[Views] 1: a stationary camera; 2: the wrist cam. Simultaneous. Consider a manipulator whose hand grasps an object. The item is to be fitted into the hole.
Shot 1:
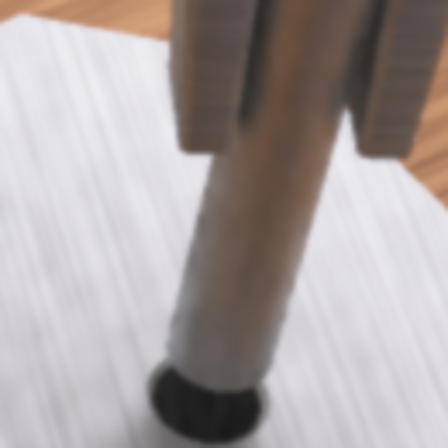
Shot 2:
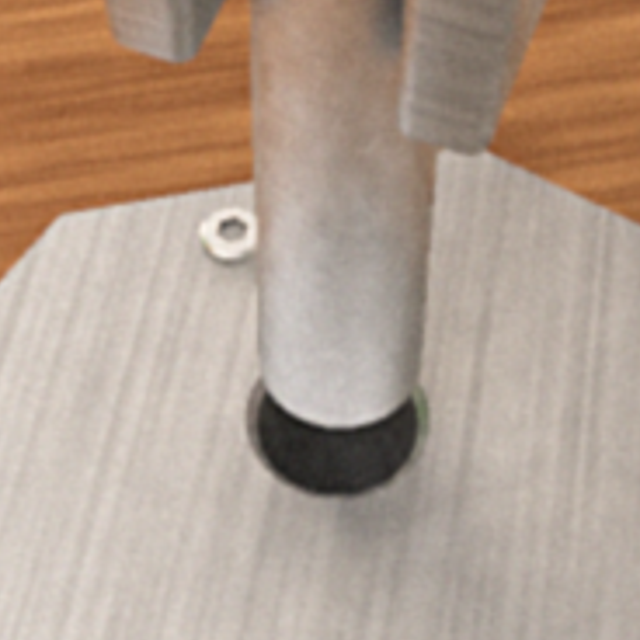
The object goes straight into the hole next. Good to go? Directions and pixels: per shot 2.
Yes. It's lined up and straight, so push it straight in.
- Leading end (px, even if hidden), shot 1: (218, 356)
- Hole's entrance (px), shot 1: (208, 396)
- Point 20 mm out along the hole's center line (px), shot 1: (244, 259)
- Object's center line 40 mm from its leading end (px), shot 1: (298, 56)
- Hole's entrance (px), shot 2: (337, 416)
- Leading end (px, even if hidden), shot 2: (340, 362)
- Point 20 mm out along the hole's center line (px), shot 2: (344, 224)
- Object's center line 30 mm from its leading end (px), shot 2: (348, 34)
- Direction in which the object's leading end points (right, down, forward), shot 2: [-0.02, 0.72, 0.69]
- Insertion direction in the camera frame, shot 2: [-0.02, 0.72, 0.69]
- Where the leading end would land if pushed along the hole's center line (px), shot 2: (338, 417)
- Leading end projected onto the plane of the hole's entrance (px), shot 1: (207, 396)
